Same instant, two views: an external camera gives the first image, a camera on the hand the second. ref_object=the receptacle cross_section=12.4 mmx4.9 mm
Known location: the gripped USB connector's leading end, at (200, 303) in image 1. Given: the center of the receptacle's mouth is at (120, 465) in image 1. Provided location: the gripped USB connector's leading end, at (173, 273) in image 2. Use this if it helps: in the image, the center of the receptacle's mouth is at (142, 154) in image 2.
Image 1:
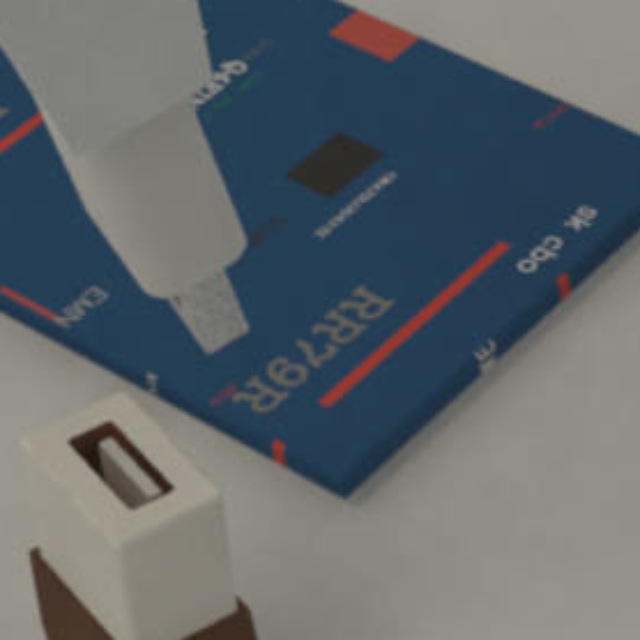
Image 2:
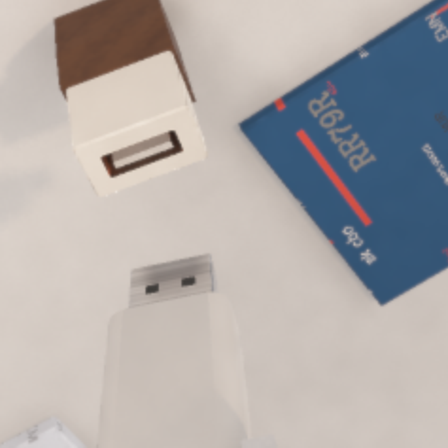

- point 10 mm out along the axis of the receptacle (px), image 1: (108, 386)
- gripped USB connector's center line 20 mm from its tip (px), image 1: (142, 170)
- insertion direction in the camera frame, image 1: [-0.02, 0.79, 0.61]
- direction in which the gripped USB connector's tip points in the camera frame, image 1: [0.11, 0.62, 0.77]
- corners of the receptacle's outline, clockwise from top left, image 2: (99, 156), (174, 129), (184, 151), (110, 178)
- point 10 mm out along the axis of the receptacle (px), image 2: (152, 198)
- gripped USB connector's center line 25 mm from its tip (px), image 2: (175, 404)
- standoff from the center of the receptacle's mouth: 1.56 cm
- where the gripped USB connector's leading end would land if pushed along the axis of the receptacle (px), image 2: (156, 198)
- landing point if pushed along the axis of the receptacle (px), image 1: (216, 426)

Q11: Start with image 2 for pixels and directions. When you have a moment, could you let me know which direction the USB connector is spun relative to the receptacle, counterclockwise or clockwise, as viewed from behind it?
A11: Clockwise

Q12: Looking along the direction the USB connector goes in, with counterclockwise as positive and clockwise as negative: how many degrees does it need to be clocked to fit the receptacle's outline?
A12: 5°

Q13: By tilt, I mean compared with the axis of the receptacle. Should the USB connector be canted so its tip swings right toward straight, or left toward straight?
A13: Left

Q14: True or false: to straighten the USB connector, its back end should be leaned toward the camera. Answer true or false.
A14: false

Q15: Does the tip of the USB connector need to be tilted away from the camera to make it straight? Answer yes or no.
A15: no

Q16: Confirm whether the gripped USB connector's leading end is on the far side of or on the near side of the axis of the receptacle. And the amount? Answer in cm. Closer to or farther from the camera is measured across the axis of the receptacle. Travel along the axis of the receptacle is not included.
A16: far side, 1.00 cm

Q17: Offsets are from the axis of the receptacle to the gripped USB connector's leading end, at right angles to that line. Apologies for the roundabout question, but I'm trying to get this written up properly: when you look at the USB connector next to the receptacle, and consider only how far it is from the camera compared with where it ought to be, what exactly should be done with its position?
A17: Move it closer to the camera

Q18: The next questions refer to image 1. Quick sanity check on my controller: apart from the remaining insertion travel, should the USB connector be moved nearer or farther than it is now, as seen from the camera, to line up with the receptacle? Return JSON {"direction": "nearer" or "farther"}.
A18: {"direction": "nearer"}

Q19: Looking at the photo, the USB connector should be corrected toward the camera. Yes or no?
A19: Yes
